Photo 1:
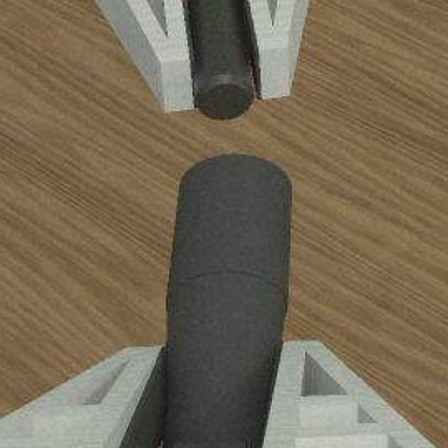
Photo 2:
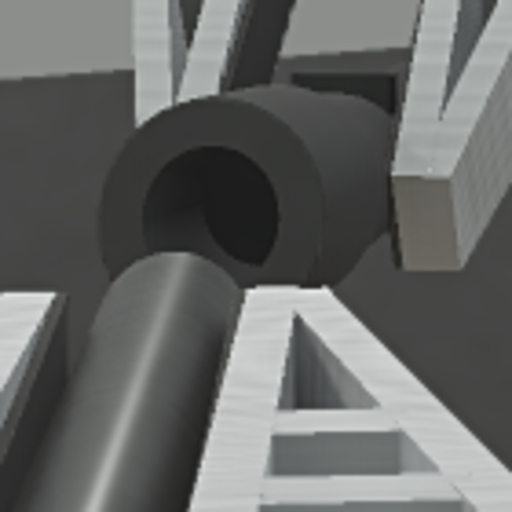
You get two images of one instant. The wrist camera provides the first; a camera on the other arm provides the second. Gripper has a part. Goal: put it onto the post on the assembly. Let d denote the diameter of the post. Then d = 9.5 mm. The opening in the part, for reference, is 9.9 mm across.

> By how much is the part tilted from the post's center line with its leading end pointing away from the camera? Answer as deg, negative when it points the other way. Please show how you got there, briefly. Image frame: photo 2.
Leading end at (210, 218)
50 mm back along its center line: (350, 167)
If it were straight, that would be at (268, 51)
The difference has a component of 79.8 px away from the camera
At about 11.48 px/mm, that's 79.8 / 11.48 = 7.0 mm
Its rear end leans asin(7.0 / 50) = 8° that way, so its leading end points toward the camera
Answer: -8
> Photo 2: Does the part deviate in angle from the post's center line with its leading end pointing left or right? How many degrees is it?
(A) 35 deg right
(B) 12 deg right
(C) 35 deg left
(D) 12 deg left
D
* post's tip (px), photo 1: (225, 101)
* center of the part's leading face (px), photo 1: (236, 188)
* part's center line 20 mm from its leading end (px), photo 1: (227, 305)
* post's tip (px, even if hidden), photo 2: (175, 322)
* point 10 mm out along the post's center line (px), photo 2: (192, 272)
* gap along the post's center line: 21.7 mm
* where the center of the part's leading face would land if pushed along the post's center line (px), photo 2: (174, 320)
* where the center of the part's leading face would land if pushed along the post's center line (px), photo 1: (225, 101)
